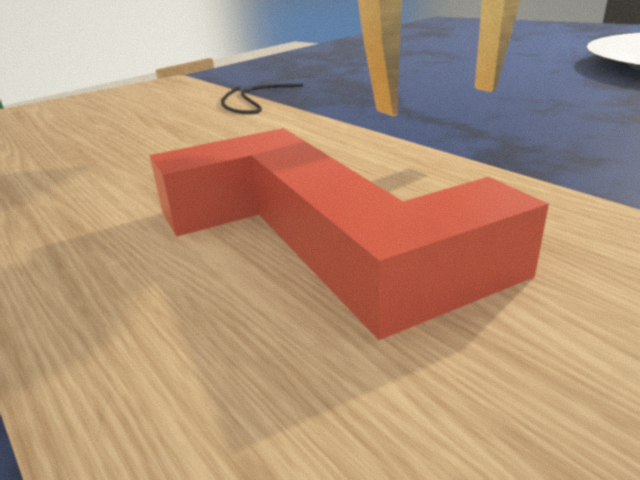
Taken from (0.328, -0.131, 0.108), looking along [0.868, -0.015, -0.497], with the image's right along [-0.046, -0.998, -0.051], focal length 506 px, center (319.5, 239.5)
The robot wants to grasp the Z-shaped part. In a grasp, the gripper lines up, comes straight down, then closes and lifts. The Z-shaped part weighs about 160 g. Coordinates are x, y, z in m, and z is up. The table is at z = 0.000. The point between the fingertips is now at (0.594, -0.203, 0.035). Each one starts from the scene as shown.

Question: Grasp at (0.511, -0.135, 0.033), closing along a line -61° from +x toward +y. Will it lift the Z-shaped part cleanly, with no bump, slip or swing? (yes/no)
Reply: no

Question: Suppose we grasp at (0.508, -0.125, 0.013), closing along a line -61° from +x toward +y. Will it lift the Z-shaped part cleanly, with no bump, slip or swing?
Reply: Yes

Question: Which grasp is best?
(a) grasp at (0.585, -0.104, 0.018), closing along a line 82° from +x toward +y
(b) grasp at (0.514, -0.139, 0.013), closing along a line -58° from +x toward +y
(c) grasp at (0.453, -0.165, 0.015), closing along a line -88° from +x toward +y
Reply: (b)

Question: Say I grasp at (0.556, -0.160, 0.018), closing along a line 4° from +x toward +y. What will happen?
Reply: The fingers miss it, and close on air.

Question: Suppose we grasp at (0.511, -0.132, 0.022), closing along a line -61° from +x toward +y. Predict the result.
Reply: It's held firmly, and lifts cleanly.

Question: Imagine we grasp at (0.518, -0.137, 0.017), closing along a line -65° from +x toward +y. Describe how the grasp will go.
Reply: It's held firmly, and lifts cleanly.
